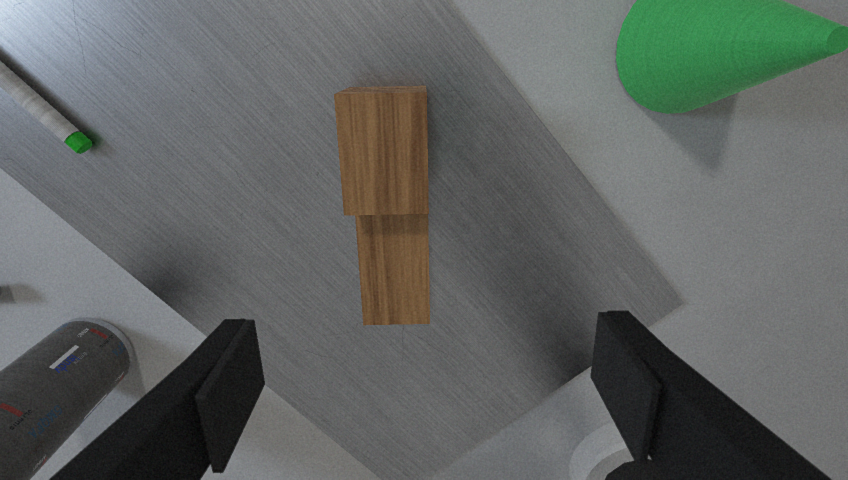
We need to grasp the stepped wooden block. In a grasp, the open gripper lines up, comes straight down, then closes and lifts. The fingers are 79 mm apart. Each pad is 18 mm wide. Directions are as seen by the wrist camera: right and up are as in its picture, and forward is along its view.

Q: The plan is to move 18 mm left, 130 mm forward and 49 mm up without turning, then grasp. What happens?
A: It's held firmly, and lifts cleanly.

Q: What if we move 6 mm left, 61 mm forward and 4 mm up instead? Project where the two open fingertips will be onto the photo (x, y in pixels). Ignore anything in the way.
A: [299, 301] and [517, 296]

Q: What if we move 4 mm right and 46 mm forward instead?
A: [320, 320] and [558, 314]

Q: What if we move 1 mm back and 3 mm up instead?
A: [258, 341] and [595, 334]

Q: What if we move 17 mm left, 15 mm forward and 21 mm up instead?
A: [216, 260] and [510, 253]

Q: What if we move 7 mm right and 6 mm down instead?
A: [290, 376] and [622, 369]

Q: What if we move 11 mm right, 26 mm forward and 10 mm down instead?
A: [328, 367] and [600, 361]

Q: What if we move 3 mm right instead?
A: [272, 352] and [604, 344]
